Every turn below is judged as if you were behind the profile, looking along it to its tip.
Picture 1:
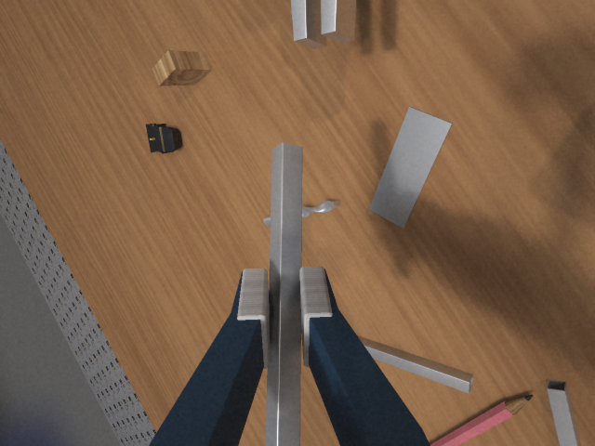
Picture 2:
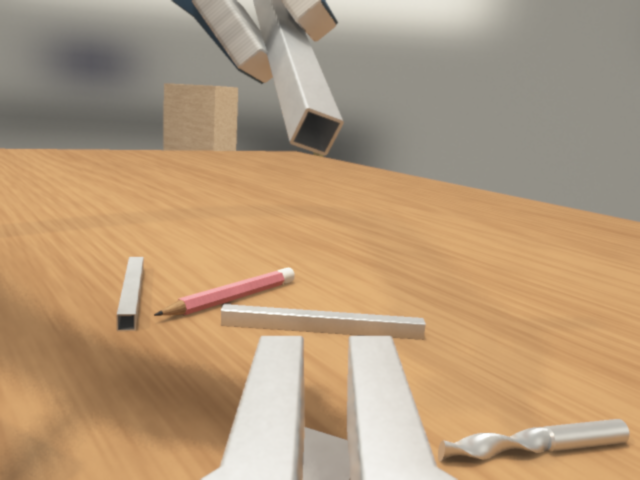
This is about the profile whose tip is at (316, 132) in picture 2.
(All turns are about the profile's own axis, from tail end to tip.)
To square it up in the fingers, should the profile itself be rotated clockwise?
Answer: no
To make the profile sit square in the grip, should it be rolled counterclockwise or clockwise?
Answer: counterclockwise
